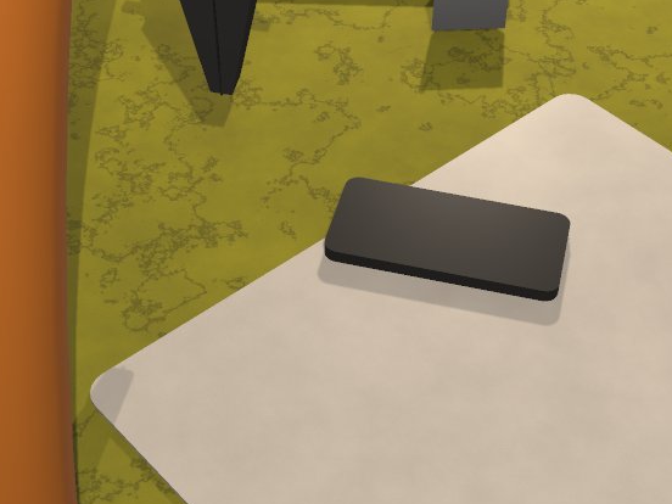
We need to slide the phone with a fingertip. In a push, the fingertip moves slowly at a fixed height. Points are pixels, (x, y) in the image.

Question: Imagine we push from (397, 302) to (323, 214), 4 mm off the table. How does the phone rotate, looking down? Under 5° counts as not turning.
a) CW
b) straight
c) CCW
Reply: a
